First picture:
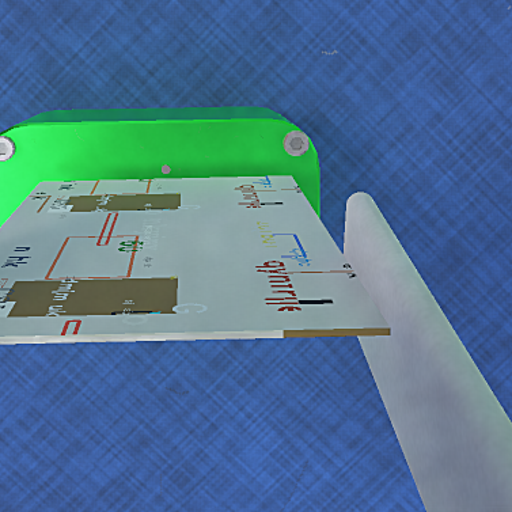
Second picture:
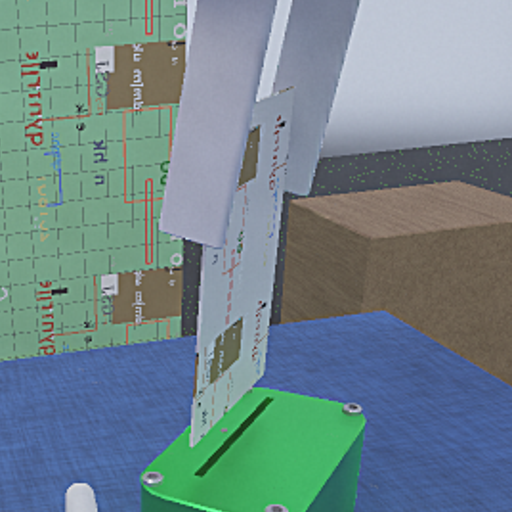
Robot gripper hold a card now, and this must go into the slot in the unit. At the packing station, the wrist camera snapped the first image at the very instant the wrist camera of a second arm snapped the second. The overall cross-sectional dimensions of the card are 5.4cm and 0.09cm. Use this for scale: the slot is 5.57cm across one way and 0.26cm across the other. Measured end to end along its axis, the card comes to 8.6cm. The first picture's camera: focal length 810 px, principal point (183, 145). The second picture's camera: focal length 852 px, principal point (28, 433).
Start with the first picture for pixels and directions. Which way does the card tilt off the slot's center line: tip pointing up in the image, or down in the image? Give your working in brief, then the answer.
Tip at (165, 180)
50 mm back along its center line: (157, 245)
If it were straight, that would be at (157, 233)
The difference has a component of 12.2 px down in the image
At about 6.35 px/mm, that's 12.2 / 6.35 = 1.9 mm
Its rear end leans asin(1.9 / 50) = 2° that way, so its tip points up in the image
Answer: Up

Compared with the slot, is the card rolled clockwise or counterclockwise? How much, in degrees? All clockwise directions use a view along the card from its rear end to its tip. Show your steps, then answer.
Across its tip, its midline runs from (47, 183) to (284, 177)
Matched to the slot, that would run from (47, 182) to (284, 178)
So it's rolled about 0°
Answer: 0 degrees

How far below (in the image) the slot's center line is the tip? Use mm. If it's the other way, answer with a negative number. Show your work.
Tip at (165, 180), slot at (166, 187)
Gap along the axis ≈ 7.8 mm
Pushed straight in, it lands at (166, 174)
Its miss has a component of 12.5 px up in the image
Scale that way ≈ 4.39 px/mm
Offset = 12.5 / 4.39 = 2.8 mm
Answer: -2.8

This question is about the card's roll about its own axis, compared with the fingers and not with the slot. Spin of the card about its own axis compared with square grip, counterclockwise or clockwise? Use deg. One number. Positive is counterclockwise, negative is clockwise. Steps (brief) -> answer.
Across its tip, its midline runs from (47, 183) to (284, 177)
Square in the fingers, that would run from (46, 180) to (284, 180)
So it's rolled about 1° counterclockwise
Answer: 1
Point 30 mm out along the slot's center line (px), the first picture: (162, 214)
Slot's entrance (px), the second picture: (237, 433)
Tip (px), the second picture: (229, 408)
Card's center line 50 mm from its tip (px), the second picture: (244, 243)
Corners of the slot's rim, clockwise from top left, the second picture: (266, 396), (274, 398), (202, 477), (193, 474)
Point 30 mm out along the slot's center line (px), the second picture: (242, 340)
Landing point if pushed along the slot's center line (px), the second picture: (228, 431)
